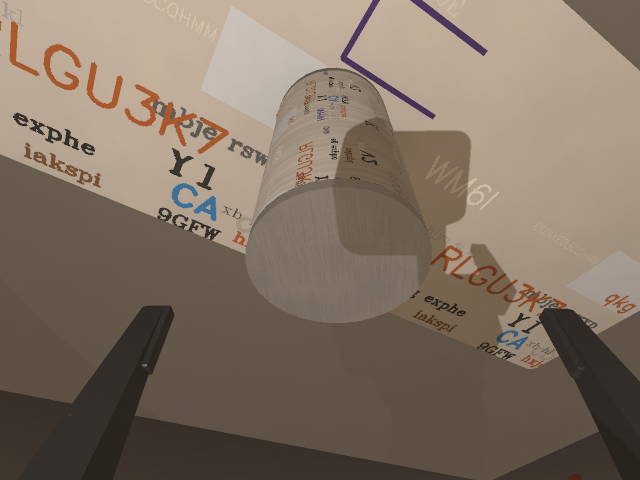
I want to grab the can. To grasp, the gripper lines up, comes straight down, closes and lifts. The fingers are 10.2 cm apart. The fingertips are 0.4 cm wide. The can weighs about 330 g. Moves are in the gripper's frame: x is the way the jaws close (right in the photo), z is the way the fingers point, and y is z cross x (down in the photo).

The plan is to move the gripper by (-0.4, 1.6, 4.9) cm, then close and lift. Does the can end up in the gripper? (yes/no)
yes

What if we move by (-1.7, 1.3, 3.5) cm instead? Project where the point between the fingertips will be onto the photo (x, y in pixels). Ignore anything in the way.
(303, 257)

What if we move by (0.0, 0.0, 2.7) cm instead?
(351, 247)
